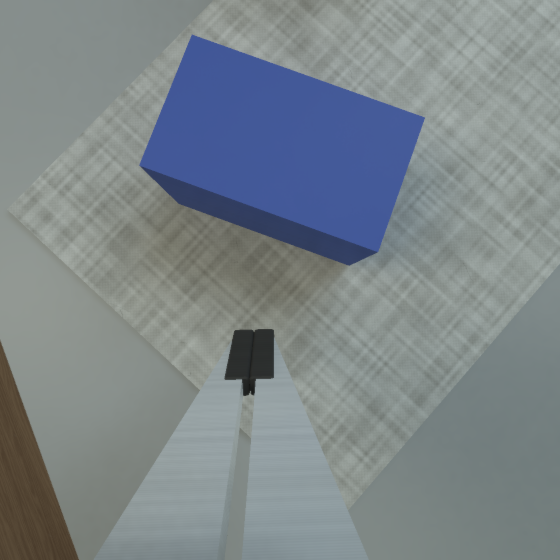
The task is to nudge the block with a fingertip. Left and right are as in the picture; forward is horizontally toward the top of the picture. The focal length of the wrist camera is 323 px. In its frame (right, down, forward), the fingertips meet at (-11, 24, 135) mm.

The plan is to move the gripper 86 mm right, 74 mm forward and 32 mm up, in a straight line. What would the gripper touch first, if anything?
Nothing

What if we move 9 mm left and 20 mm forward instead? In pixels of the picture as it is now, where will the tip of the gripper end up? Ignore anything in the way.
(232, 288)

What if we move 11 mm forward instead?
(254, 311)

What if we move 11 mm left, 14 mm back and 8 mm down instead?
(229, 367)

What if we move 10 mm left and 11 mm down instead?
(233, 334)
